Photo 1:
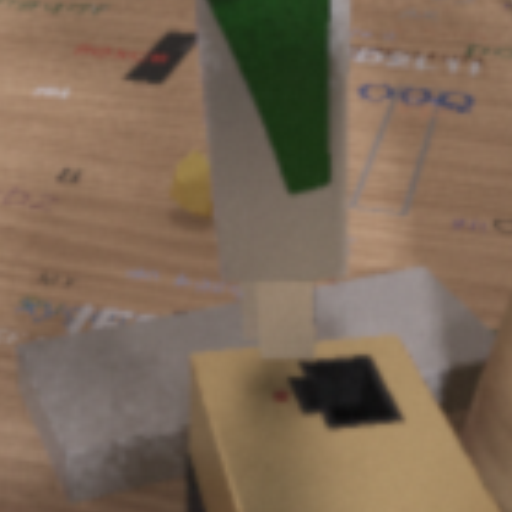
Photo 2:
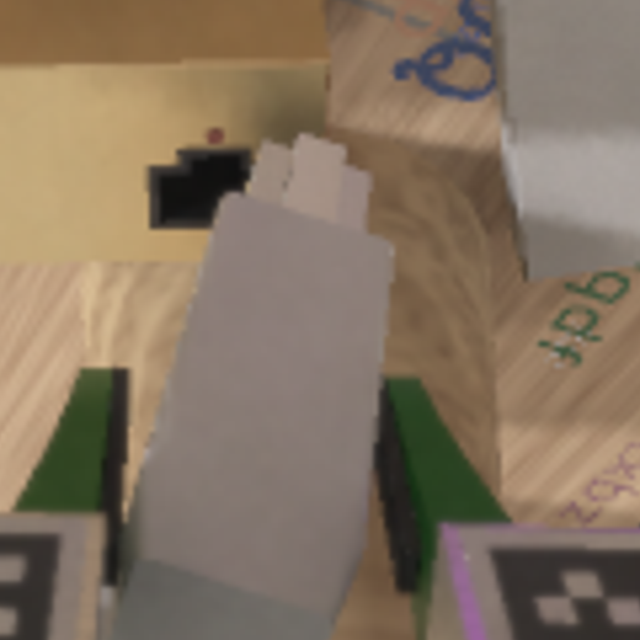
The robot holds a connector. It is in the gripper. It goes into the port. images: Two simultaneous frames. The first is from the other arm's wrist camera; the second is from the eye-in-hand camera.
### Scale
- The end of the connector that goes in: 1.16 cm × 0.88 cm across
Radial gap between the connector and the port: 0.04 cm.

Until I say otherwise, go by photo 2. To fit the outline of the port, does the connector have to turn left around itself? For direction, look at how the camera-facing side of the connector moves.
Yes
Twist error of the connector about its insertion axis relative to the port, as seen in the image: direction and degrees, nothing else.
clockwise 14°
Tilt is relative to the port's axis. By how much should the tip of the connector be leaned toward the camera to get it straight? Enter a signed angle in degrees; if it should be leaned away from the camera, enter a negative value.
8°
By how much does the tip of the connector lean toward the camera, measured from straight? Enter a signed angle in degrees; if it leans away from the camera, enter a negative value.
-8°
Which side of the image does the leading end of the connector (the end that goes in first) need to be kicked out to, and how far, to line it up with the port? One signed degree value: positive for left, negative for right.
11°
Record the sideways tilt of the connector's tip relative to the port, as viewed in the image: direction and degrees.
Right, 11°
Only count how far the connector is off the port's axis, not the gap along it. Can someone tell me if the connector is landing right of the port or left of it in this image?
It's landing right of it.
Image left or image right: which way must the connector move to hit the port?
Image left
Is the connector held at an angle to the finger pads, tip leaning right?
Yes
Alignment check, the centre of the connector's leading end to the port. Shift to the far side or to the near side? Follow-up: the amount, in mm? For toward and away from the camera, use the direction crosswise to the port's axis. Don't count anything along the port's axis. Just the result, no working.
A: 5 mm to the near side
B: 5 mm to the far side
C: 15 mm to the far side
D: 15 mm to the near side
B
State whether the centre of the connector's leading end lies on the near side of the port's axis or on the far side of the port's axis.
Near side
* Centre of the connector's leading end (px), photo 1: [288, 326]
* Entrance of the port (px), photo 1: [349, 390]
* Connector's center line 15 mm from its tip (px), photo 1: [284, 237]
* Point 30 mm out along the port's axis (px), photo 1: [369, 170]
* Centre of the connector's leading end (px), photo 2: [308, 180]
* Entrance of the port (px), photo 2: [215, 196]
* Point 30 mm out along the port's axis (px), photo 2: [222, 422]
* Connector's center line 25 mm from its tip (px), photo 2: [275, 342]
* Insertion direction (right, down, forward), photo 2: [0.00, -0.59, 0.81]
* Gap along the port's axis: 4 mm
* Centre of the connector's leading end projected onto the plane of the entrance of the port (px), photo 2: [305, 155]
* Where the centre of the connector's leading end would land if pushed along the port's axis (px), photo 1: [286, 352]
